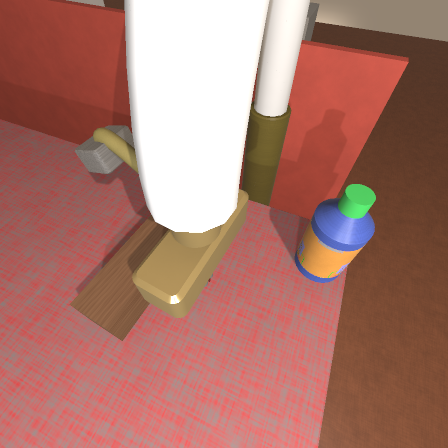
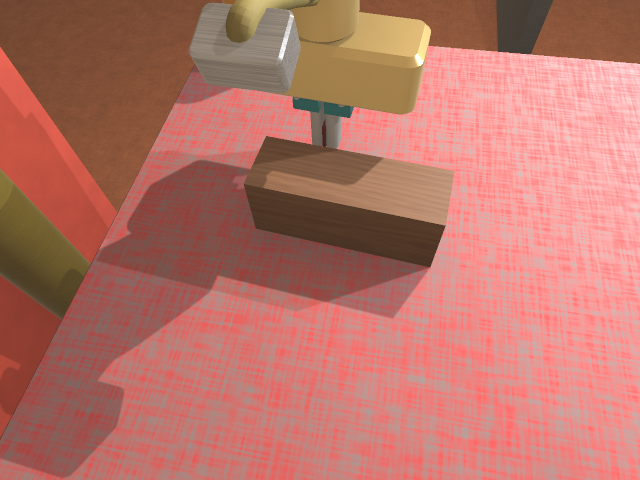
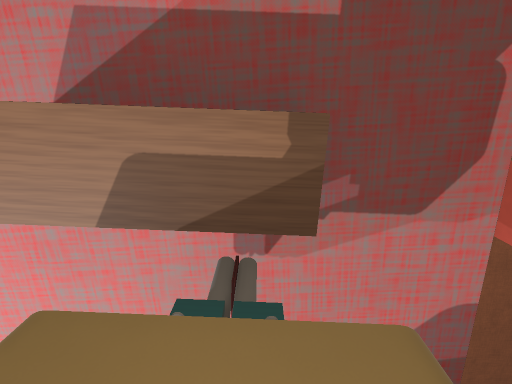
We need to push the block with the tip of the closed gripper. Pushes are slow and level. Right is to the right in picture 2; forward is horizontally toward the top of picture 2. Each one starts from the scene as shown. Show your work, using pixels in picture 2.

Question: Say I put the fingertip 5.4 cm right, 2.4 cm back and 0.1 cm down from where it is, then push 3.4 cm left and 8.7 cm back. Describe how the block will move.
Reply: Center of mass: (348, 201)
Path: (392, 161) to (355, 252)
Looking along the push, its line passes 1.8 cm left of the center of mass.
Pushing on the left turns it clockwise.
Answer: It slides, and turns clockwise by about 25° (seen from above).

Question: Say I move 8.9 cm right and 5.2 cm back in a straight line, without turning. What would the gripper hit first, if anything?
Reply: Path of the gripper's tip: (327, 140) to (440, 186)
Height above the table: 1.6 cm to 1.6 cm
Nothing is in the way.
Answer: Nothing

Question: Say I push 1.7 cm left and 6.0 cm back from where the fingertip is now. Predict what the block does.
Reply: Center of mass: (348, 201)
Path: (327, 140) to (306, 196)
Looking along the push, its line passes 3.5 cm right of the center of mass.
Pushing on the right turns it counterclockwise.
Answer: It slides, and turns counterclockwise by about 20° (seen from above).

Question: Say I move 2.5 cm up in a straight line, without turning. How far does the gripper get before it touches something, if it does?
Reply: Path of the gripper's tip: (327, 140) to (326, 118)
Height above the table: 1.6 cm to 4.1 cm
Nothing is in the way.
Answer: All the way

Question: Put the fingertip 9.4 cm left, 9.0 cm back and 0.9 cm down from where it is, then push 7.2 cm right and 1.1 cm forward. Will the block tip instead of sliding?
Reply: Center of mass: (348, 201)
Path: (206, 237) to (299, 224)
The push is 0.7 cm up, and the edge of the base is 2.8 cm past the center of mass.
Tipping takes table friction over about 4.0, and most tables have less.
Answer: No.

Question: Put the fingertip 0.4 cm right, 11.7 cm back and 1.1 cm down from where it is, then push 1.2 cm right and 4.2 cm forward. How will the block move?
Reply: Center of mass: (348, 201)
Path: (334, 266) to (348, 219)
Looking along the push, its line passes 0.1 cm right of the center of mass.
That leaves almost no lever to turn it.
Answer: It slides along with almost no turn.
